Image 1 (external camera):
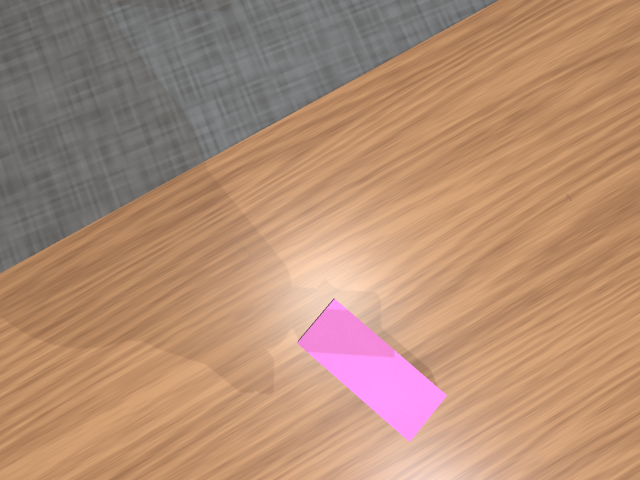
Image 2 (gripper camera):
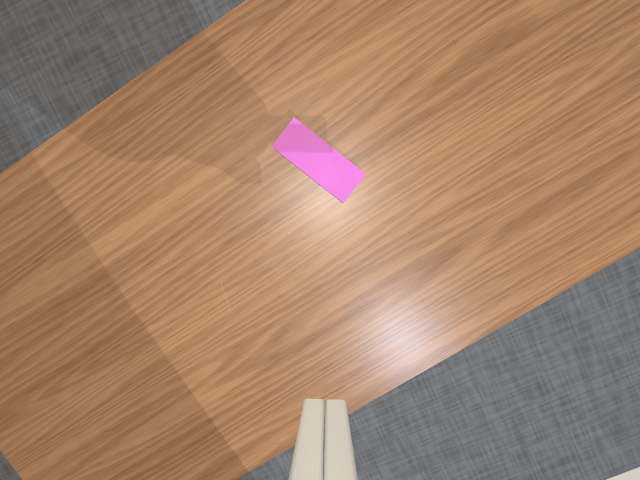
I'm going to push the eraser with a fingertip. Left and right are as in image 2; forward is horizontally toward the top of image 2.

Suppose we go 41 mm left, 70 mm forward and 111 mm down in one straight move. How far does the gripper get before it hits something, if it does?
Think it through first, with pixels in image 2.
Path of the gripper's tip: [324, 414] to [257, 183]
Height above the table: 136 mm to 25 mm
Nothing is in the way.
Answer: All the way
